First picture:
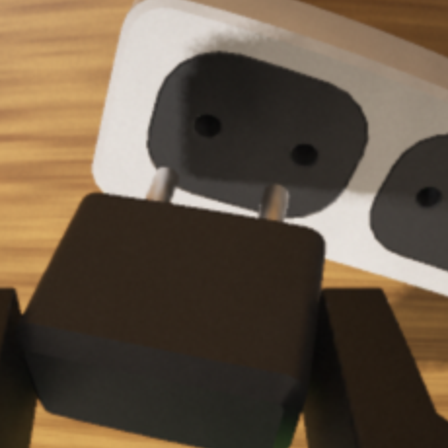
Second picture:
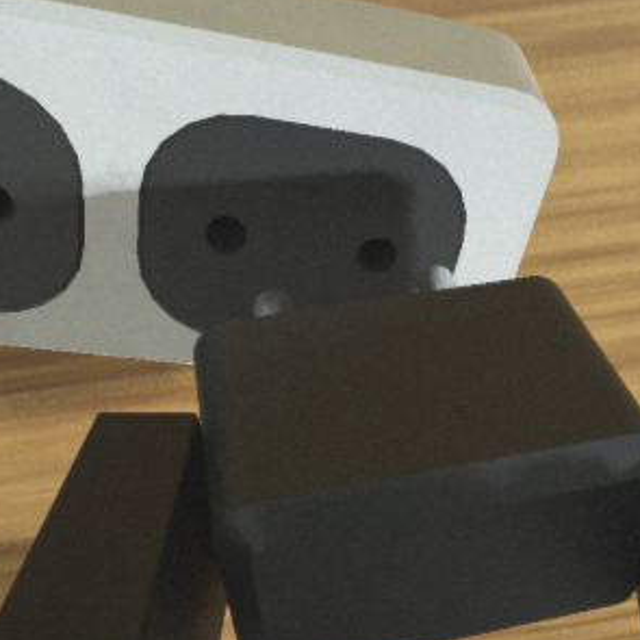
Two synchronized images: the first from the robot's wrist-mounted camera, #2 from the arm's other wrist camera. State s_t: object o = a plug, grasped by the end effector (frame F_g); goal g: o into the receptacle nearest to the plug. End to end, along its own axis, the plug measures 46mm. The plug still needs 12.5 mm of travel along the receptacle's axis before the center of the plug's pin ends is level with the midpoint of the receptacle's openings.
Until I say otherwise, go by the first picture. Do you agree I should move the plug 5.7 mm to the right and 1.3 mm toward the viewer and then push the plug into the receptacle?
No. Tilt the plug's tail end 7 degrees to the right and 4 degrees toward the viewer, pivoting on its tip. Turn it 14 degrees clockwise, as seen from its tail end. Then make that move, and guide it straight in.
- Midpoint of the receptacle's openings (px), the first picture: [256, 141]
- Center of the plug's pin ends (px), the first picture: [221, 183]
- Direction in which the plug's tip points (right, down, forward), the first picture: [0.25, -0.75, 0.61]
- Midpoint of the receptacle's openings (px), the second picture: [303, 246]
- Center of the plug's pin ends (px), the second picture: [354, 291]
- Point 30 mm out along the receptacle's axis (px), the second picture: [310, 405]
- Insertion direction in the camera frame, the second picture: [-0.12, -0.70, 0.71]
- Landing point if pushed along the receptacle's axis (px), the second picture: [348, 233]
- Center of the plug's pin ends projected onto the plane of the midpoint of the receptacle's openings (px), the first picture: [225, 145]
